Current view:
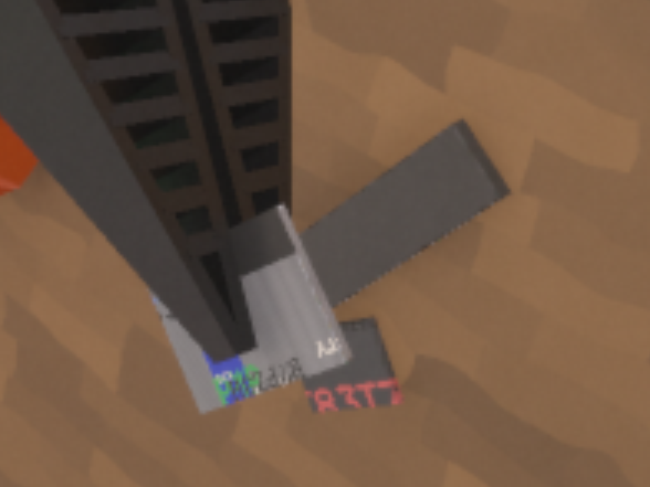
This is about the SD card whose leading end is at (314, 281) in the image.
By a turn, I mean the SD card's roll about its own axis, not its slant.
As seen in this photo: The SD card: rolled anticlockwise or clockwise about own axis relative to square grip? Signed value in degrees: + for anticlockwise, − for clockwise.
5
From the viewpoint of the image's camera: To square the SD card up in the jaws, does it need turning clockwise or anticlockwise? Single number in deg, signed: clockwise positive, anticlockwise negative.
5
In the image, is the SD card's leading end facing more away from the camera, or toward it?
Toward
